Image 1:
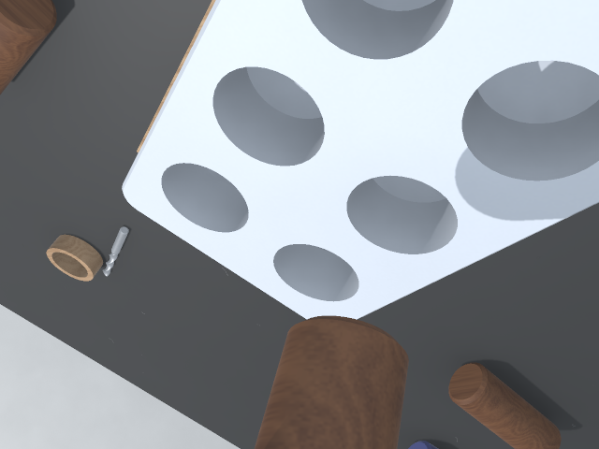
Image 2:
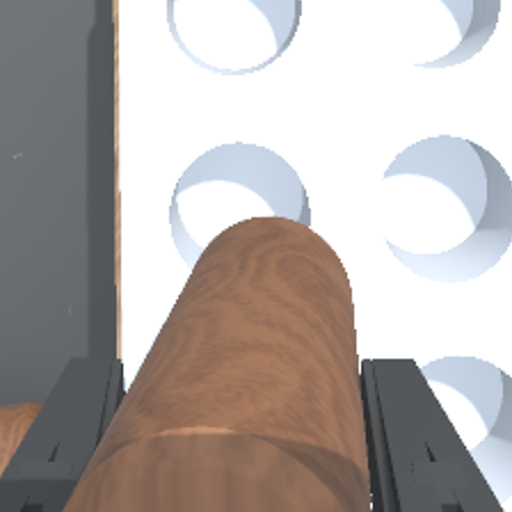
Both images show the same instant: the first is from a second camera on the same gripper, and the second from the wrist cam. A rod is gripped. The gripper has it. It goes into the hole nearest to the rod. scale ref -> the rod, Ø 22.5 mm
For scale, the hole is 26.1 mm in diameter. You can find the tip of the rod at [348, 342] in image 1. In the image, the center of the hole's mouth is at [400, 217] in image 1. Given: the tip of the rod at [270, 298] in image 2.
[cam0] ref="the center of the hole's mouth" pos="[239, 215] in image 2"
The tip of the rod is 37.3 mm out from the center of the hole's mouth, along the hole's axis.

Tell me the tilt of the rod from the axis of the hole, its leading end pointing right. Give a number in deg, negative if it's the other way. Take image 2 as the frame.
6

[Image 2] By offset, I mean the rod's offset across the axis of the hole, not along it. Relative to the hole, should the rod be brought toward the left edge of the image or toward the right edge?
It should be brought toward the left edge.

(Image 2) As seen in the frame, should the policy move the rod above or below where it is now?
Above

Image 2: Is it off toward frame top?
No
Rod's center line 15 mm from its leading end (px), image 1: [331, 422]
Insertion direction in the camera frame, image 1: [0.33, -0.72, 0.61]
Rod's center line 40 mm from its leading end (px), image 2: [239, 451]
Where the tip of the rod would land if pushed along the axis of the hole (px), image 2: [263, 228]
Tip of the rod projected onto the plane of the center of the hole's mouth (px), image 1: [392, 202]

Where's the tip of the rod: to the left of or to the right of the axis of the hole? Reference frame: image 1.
Left

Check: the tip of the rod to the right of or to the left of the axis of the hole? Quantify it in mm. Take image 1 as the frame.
Left, 2.6 mm
